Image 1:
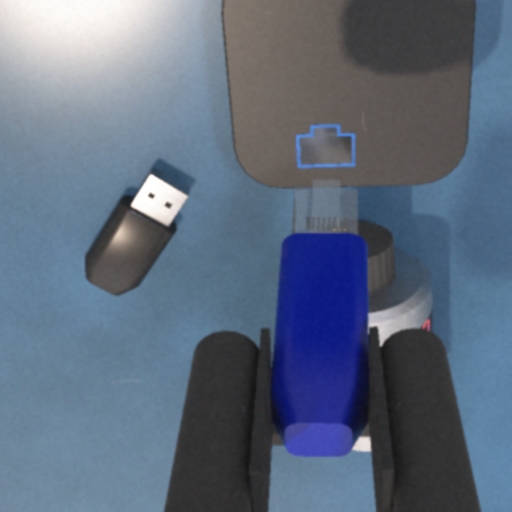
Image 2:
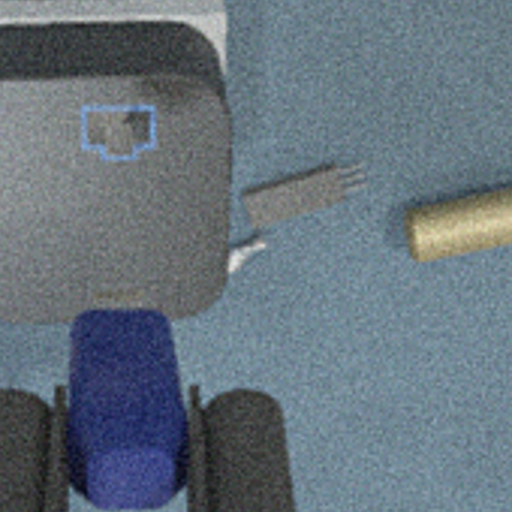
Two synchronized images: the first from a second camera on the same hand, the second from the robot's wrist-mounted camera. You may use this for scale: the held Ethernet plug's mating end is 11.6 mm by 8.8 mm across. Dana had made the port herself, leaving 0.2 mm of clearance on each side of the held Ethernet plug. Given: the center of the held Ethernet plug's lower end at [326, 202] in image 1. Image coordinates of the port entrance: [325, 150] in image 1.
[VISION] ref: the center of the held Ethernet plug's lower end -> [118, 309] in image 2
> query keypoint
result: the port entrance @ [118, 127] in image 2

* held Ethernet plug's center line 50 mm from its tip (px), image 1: [319, 414]
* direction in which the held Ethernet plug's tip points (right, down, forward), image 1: [0.02, -0.74, 0.67]
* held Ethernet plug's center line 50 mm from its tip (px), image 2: [128, 460]
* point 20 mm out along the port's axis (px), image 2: [118, 177]
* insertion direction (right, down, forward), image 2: [-0.02, -0.62, 0.78]
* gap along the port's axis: 44 mm
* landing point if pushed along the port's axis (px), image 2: [118, 183]
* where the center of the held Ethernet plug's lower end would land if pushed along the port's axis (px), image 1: [326, 104]
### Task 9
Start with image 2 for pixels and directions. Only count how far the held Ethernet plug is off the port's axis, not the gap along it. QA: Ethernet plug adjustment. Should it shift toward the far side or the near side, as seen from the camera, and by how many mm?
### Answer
Near side, 11 mm
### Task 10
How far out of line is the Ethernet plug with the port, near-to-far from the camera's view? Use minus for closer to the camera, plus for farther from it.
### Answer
+11 mm
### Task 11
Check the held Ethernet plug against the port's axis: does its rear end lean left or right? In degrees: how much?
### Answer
right, 1 degree
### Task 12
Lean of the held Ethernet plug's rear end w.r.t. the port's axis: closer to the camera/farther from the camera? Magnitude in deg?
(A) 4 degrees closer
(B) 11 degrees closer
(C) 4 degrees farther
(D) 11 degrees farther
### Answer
B
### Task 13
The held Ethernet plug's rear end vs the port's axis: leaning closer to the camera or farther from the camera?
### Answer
closer
